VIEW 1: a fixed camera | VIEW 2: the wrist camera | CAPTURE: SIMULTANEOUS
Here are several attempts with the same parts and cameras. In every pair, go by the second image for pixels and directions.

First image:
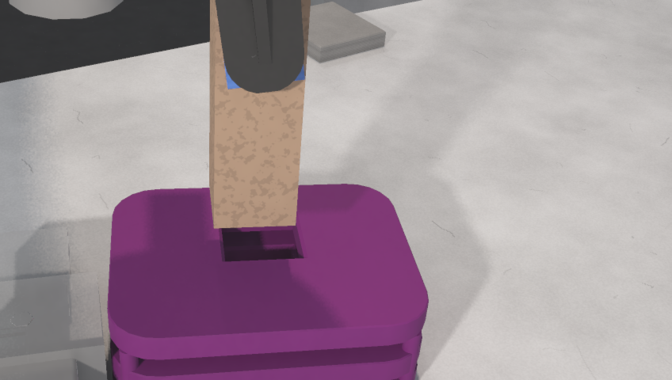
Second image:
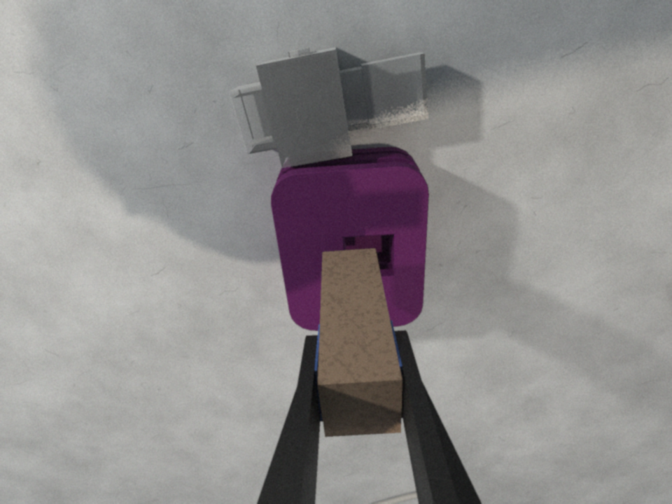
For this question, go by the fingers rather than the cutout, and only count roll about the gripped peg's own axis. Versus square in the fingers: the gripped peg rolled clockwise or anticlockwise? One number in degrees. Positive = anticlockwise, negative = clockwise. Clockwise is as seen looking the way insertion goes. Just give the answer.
0

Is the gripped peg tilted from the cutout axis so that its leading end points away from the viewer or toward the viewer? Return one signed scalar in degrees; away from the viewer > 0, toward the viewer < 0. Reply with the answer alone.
0

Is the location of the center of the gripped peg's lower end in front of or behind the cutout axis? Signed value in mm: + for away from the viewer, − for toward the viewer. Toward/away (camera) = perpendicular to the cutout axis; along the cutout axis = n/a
-5.0

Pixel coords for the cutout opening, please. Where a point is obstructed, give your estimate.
(370, 258)

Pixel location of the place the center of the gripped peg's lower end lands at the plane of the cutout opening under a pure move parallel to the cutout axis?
(349, 251)

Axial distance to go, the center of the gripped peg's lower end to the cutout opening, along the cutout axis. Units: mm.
18.6 mm

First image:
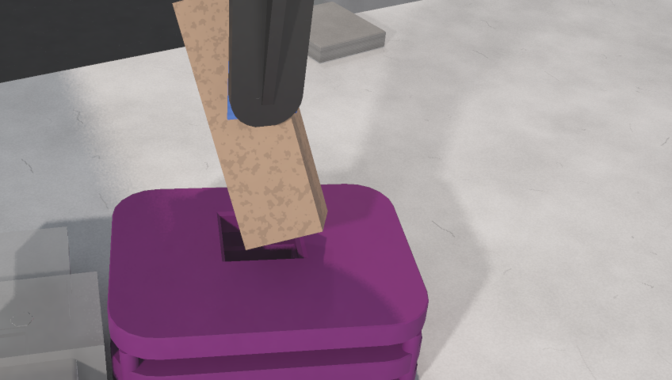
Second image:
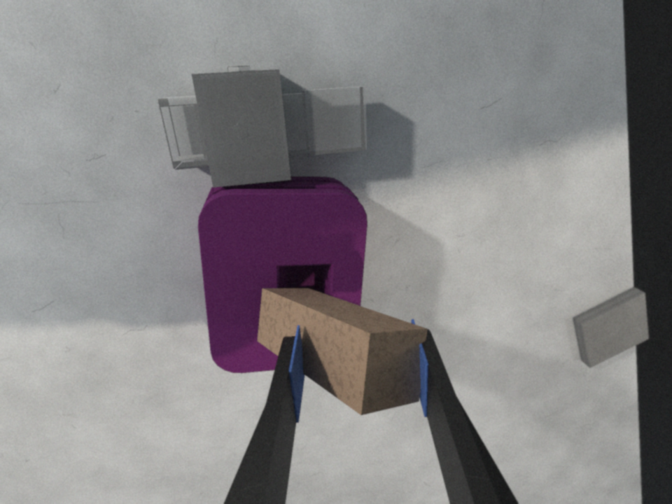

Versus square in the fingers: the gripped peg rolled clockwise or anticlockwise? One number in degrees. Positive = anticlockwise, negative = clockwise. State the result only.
-12

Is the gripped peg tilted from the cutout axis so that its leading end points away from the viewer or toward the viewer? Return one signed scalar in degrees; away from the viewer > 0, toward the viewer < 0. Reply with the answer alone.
13

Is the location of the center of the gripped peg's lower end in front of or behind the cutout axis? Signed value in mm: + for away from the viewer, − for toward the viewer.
5.0

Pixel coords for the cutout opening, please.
(305, 289)

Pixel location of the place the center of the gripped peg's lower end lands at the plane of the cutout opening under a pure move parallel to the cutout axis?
(282, 303)

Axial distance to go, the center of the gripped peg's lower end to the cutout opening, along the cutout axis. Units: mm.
9.1 mm

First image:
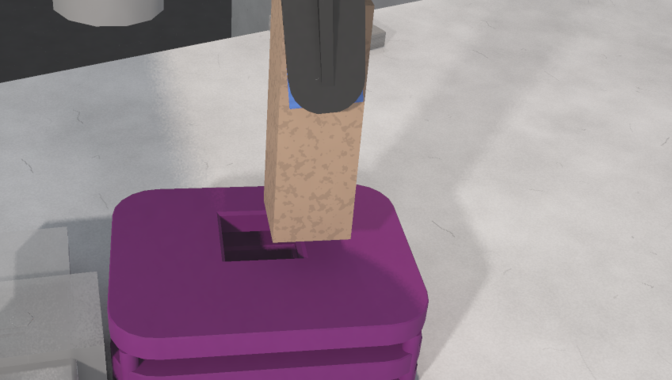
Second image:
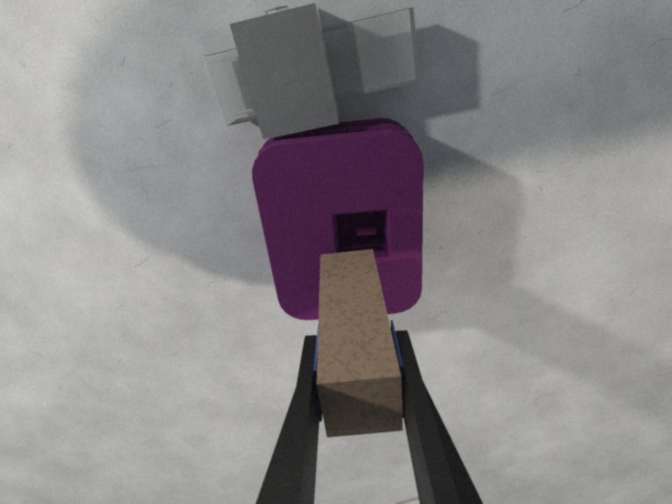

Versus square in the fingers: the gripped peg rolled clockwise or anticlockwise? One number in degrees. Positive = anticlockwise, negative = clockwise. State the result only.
2

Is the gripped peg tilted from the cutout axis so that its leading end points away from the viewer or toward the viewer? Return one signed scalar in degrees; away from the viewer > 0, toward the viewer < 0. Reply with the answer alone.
0

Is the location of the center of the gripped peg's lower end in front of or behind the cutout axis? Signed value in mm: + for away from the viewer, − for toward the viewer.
12.4

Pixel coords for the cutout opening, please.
(362, 237)

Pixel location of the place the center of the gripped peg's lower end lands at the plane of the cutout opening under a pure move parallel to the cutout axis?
(348, 262)

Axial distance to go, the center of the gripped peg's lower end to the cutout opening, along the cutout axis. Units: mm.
10.6 mm
